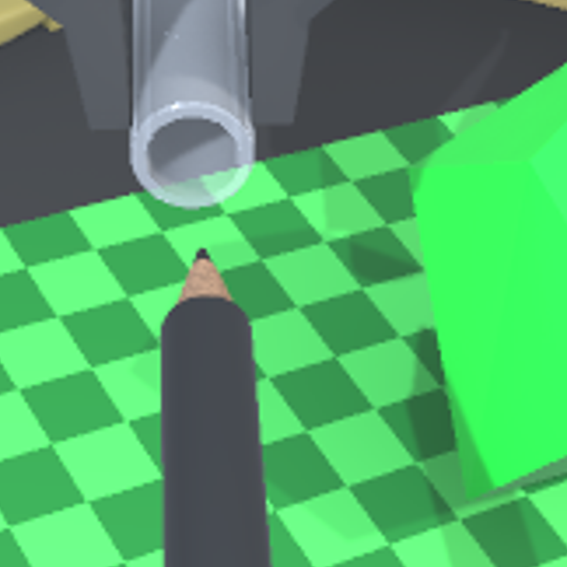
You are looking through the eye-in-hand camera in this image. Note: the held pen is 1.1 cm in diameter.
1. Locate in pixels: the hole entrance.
[192, 158]
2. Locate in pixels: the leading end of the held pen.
[202, 251]
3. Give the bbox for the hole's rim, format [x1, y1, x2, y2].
[145, 117, 239, 197]
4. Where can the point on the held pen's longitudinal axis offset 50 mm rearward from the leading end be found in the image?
[214, 497]
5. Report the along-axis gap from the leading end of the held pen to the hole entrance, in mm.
20.5 mm
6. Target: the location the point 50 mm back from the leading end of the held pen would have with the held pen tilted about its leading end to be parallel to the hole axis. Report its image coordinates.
[209, 554]
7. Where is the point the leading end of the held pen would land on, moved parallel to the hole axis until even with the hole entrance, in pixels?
[199, 149]
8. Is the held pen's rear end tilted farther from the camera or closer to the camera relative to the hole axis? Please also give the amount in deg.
closer, 10°
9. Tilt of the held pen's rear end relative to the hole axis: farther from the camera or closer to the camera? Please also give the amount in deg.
closer, 10°
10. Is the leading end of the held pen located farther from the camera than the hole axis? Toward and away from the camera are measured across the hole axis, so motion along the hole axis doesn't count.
no
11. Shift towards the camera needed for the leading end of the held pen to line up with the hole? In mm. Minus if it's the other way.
-1.4
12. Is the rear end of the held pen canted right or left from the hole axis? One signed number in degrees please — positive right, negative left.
1
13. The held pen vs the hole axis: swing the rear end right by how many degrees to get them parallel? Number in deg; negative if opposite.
-1
